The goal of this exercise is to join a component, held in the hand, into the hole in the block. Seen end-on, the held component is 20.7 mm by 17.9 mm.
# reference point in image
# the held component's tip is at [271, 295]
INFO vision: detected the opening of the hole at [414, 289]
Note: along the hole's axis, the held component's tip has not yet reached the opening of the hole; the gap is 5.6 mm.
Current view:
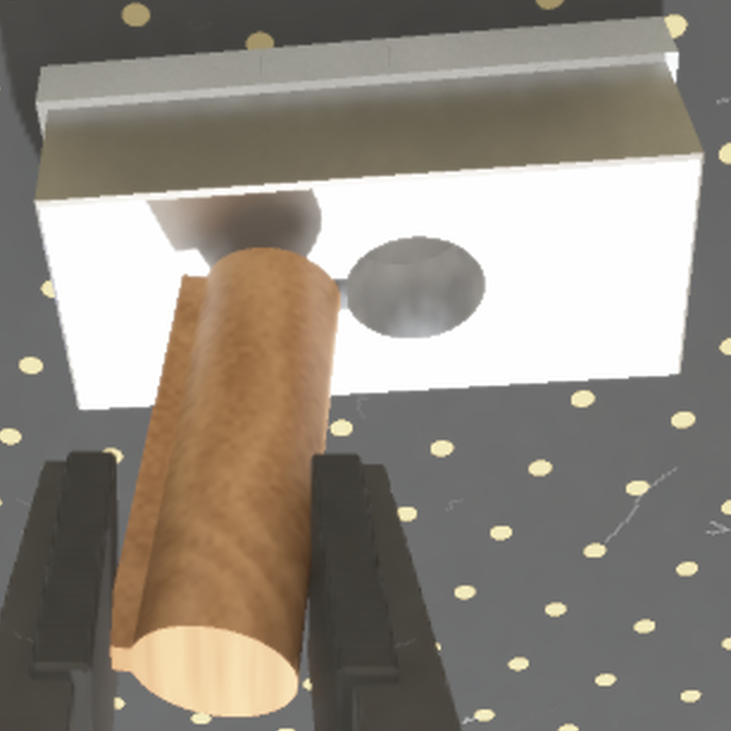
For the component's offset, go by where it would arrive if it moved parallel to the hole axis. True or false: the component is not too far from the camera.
True
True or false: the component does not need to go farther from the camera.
False
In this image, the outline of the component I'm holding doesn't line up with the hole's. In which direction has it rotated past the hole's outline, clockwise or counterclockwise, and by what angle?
Clockwise, 6°.
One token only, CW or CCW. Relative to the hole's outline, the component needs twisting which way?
CCW
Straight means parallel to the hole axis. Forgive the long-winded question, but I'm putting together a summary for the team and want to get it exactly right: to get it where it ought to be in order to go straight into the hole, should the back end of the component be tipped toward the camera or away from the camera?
Toward
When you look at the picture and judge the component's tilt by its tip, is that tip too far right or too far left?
The tip is too far right.
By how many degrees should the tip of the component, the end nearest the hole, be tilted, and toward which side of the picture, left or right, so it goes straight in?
9° to the left
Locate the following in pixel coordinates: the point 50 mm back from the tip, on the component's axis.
[217, 646]
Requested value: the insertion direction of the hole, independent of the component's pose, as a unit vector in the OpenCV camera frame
[0.03, -0.59, 0.81]
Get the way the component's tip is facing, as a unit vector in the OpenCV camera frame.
[0.17, -0.65, 0.74]
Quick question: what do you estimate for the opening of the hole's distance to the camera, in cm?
21.4 cm
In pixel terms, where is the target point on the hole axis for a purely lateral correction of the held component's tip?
[419, 318]
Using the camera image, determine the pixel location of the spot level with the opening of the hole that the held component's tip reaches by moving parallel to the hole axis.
[270, 266]
